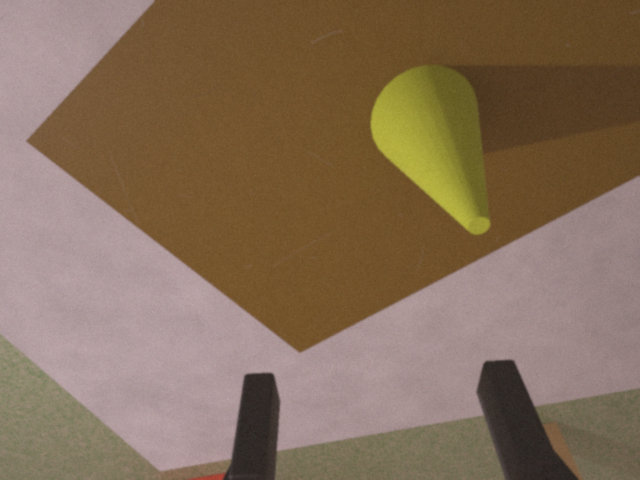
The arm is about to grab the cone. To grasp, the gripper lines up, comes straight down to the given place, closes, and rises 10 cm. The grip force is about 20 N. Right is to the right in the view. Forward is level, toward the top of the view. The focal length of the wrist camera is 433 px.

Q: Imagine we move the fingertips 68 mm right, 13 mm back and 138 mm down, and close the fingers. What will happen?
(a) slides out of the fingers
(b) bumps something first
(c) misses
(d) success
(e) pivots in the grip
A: d

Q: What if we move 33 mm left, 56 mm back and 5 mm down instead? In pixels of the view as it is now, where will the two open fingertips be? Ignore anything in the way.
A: (205, 459) and (361, 452)

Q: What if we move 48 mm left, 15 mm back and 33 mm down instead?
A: (164, 336) and (323, 327)

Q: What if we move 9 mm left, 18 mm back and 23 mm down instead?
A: (260, 364) and (425, 355)

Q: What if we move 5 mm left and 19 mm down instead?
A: (268, 341) and (449, 331)
